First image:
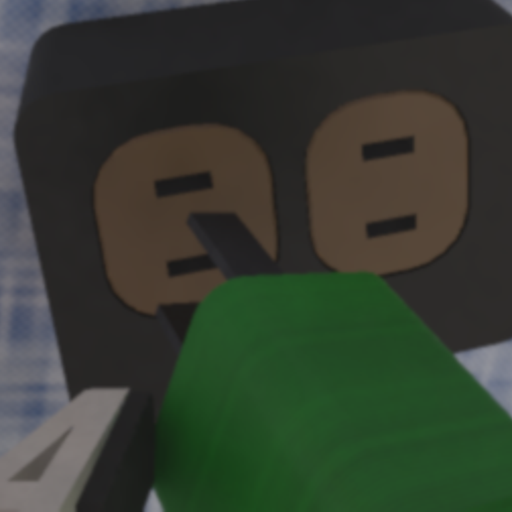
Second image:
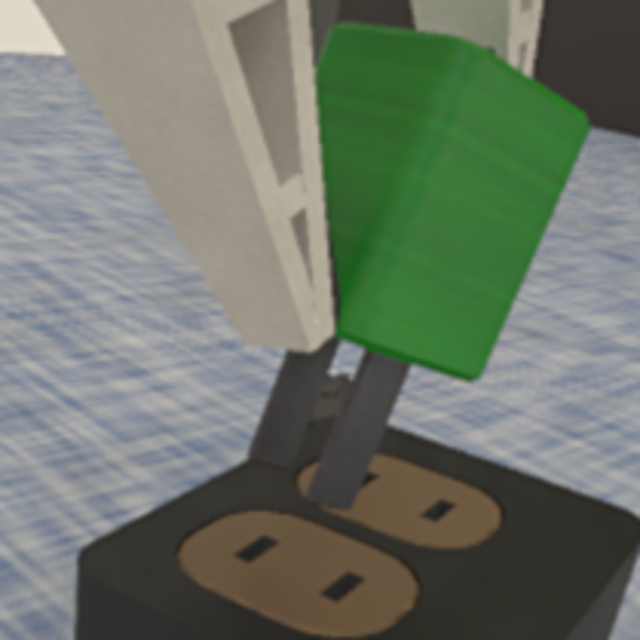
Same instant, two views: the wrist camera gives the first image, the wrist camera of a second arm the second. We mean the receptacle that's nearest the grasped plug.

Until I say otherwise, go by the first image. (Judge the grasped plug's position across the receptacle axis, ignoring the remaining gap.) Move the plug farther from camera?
Yes
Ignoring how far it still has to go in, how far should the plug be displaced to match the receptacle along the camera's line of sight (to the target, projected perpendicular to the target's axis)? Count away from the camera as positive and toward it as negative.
+2.1 mm
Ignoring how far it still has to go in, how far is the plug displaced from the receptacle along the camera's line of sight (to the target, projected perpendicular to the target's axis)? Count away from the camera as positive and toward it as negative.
-2.1 mm
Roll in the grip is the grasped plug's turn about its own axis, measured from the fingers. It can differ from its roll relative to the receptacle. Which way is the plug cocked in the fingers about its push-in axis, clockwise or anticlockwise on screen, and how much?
clockwise, 28°
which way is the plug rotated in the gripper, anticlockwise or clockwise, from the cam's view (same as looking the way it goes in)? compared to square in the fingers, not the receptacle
clockwise
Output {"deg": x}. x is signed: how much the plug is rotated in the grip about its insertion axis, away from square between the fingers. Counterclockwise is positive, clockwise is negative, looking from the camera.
{"deg": -28}
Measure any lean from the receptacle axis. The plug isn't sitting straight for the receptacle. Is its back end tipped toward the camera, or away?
Away
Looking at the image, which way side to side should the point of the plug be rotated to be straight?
Right
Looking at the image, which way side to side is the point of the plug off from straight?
Left
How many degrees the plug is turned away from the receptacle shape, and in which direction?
25° clockwise
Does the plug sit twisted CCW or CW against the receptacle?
It sits twisted 25° CW.
